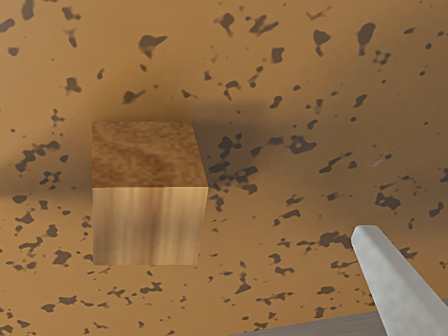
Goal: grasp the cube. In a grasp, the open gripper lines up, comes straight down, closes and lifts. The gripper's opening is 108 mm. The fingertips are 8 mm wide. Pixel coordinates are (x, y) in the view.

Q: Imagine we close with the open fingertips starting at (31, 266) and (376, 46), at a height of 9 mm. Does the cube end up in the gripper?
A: Yes.
